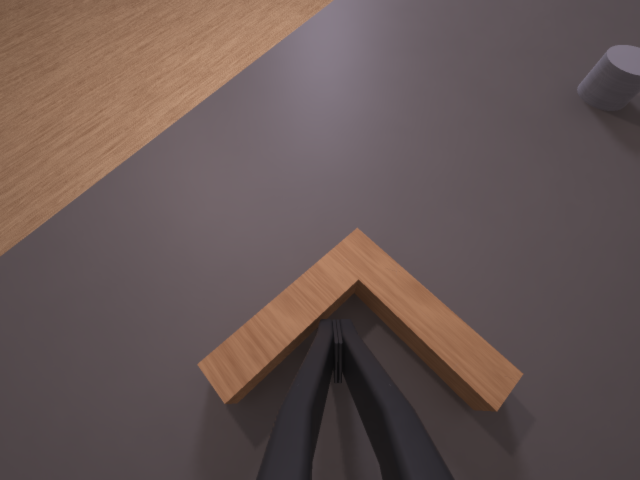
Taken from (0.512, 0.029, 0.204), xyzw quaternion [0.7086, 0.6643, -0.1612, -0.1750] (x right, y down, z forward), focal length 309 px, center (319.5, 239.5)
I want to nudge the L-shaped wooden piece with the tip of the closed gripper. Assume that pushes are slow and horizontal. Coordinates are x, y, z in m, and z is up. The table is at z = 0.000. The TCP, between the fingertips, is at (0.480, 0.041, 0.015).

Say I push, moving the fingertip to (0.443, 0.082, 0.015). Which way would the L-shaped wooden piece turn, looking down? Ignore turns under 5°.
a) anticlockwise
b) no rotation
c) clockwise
b

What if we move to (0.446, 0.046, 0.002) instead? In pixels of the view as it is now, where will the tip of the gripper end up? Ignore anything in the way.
(337, 289)
